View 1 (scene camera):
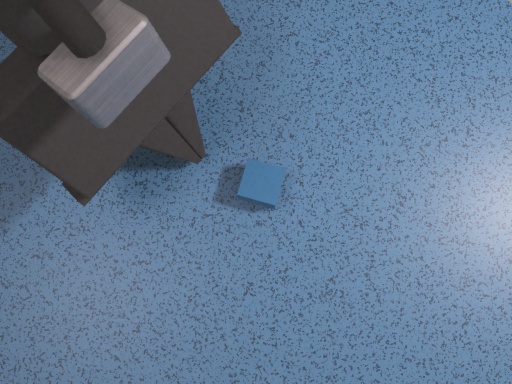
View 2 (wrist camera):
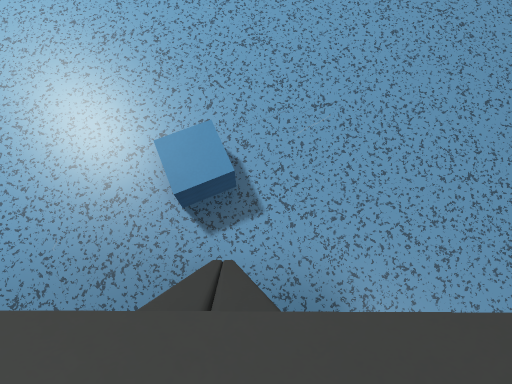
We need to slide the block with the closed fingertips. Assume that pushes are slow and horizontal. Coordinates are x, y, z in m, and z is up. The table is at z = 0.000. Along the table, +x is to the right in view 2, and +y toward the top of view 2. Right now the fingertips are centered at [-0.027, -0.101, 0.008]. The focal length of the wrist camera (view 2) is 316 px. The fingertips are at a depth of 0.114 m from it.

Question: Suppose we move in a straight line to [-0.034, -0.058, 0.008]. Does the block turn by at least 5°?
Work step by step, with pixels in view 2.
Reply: The push goes from [223, 267] to [209, 161].
In view 2, it goes mostly up.
The center of mass is at [196, 164].
The push's line passes right of the center of mass.
Pushing up, right of the center of mass, turns it counterclockwise.
Answer: Yes
